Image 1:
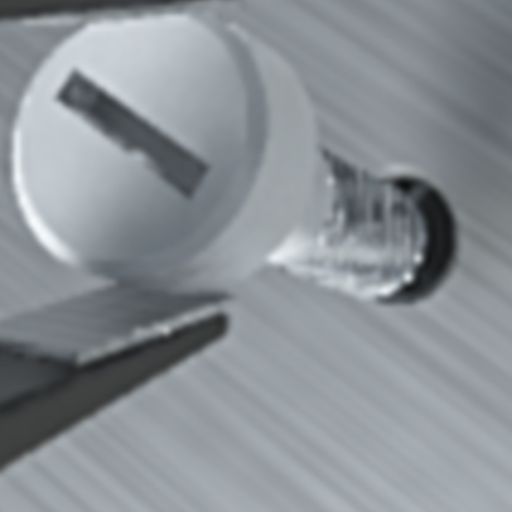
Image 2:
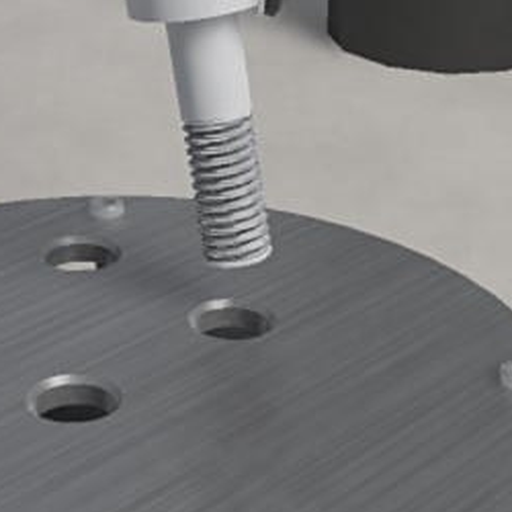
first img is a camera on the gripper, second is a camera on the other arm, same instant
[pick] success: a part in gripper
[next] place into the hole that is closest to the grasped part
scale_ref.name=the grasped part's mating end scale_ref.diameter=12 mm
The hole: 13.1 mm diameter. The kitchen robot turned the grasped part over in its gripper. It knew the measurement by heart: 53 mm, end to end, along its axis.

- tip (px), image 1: [373, 240]
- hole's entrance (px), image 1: [398, 234]
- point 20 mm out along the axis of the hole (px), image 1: [313, 238]
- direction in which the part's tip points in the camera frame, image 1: [0.36, 0.31, 0.88]
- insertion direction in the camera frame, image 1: [0.44, 0.13, 0.89]
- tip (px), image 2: [238, 256]
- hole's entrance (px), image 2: [232, 319]
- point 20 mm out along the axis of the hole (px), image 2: [235, 210]
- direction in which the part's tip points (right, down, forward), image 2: [0.14, 0.86, 0.49]
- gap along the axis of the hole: 10.8 mm
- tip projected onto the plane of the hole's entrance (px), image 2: [236, 313]
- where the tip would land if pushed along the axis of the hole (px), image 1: [416, 237]
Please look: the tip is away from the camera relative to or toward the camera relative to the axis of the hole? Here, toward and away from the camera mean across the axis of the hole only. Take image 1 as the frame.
toward
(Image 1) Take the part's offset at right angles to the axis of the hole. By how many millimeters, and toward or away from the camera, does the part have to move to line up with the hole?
2.2 mm away from the camera.
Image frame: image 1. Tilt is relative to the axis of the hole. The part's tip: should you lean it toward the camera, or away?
toward
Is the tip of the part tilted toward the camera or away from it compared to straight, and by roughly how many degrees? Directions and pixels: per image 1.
Away from the camera, 4.8°
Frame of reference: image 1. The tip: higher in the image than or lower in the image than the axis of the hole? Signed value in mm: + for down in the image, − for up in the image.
0.4
